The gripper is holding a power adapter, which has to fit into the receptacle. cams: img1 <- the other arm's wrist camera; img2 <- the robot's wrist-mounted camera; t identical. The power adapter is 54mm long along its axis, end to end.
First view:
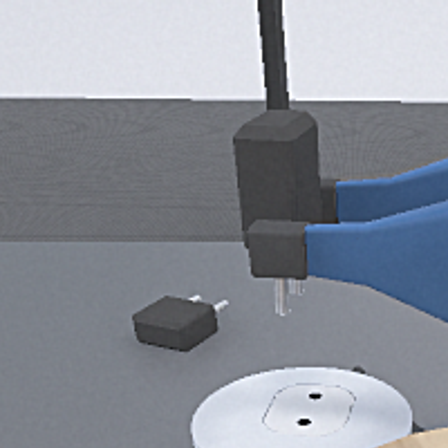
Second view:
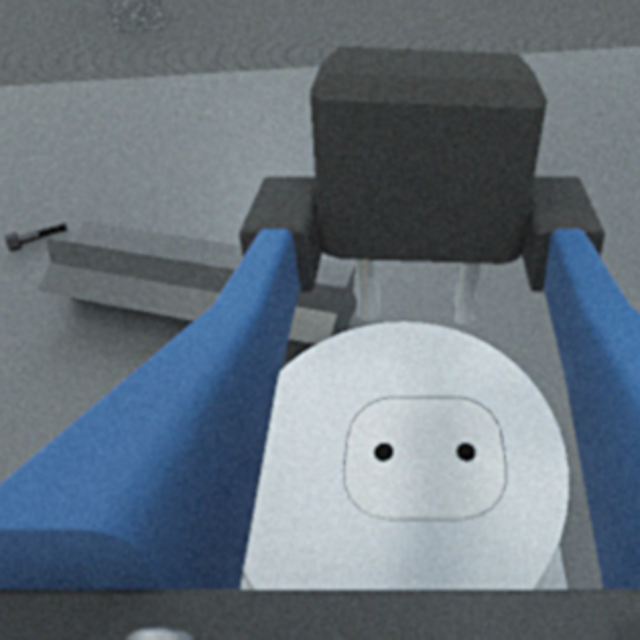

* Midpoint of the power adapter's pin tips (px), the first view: (289, 303)
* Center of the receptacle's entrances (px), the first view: (309, 408)
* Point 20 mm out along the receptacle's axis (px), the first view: (306, 357)
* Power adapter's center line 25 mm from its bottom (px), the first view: (284, 222)
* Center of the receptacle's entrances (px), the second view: (424, 452)
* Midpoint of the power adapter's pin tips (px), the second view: (416, 316)
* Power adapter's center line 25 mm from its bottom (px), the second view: (421, 214)
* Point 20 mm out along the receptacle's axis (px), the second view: (425, 395)
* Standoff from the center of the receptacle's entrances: 39.6 mm
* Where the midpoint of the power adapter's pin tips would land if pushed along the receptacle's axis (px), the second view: (417, 437)
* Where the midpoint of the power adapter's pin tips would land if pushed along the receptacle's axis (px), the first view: (298, 410)
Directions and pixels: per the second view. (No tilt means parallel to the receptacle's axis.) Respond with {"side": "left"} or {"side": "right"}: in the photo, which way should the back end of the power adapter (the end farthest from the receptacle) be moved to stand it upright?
{"side": "left"}
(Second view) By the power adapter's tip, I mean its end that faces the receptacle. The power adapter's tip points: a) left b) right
a
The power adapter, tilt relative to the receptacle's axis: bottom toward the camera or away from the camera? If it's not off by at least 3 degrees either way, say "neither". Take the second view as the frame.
neither
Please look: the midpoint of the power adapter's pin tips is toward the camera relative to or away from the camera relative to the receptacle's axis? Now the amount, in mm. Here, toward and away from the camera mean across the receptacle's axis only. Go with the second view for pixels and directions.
3.6 mm away
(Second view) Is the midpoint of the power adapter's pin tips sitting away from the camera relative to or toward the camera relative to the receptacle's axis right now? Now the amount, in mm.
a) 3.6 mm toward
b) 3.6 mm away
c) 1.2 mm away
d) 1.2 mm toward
b
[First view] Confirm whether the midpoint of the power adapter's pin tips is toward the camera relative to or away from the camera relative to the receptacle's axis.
Toward
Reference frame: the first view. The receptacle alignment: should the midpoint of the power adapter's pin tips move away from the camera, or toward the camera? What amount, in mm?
0.9 mm away
